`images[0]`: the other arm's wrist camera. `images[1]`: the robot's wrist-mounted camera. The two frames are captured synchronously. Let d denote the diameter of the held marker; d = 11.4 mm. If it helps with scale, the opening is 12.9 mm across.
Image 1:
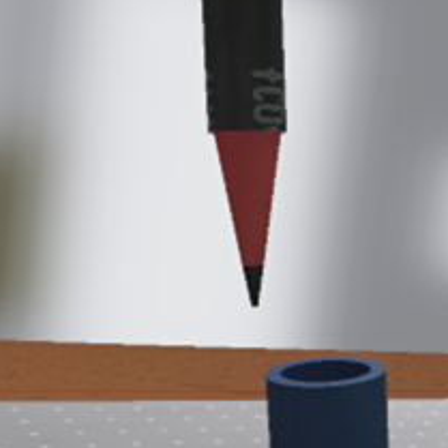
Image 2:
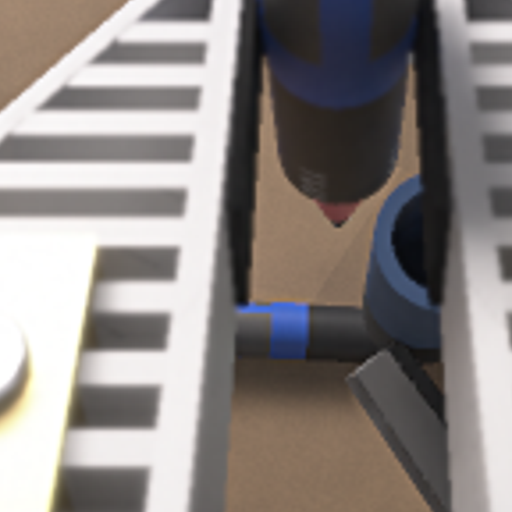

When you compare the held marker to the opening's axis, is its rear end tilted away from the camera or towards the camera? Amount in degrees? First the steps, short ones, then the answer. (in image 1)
If it were straight, the held marker would be seen about 80° from end-on
It's seen about 83° from end-on
Its rear end leans 83 - 80 = 3° away from the camera, so its leading end points towards the camera
=> 3° away
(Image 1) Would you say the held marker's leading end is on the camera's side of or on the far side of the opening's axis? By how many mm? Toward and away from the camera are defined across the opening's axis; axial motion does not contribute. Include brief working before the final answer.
Image 1: leading end at (254, 307), opening at (325, 370)
Image 2: leading end at (338, 223), opening at (445, 238)
Let g be the gap along the axis, d the offset away from image 1's camera, and s the offset to the right in image 1
s ≈ -9.7 mm
In image 1 it looks 9.9 mm out along the axis: 0.97 g + 0.24 d + 0.01 s = 9.9
In image 2 it looks -11.8 mm across the axis (right is positive): -0.91 d + 0.42 s = -11.8
Solving: g = 8.2 mm, d = 8.5 mm
=> 8.5 mm to the far side
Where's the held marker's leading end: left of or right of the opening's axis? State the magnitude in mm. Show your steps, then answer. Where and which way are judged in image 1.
Leading end at (254, 307), opening at (325, 370)
Gap along the axis ≈ 8.2 mm
Pushed straight in, it lands at (258, 361)
Its miss has a component of 67.0 px left
Scale that way ≈ 6.93 px/mm
Offset = 67.0 / 6.93 = 9.7 mm
=> 9.7 mm left
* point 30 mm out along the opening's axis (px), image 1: (315, 155)
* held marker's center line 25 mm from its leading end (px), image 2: (338, 148)
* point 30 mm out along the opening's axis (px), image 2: (474, 167)
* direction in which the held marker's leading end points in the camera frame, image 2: [0.00, 0.43, 0.90]
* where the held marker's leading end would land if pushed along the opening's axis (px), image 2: (337, 239)
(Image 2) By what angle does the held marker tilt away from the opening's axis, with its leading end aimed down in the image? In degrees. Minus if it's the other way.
3
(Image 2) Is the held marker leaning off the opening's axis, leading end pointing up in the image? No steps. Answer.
no
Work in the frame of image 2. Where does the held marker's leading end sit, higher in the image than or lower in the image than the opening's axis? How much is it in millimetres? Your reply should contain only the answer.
0.2 mm lower
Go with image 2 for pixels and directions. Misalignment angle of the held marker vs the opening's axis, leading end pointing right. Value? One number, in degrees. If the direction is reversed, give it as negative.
1
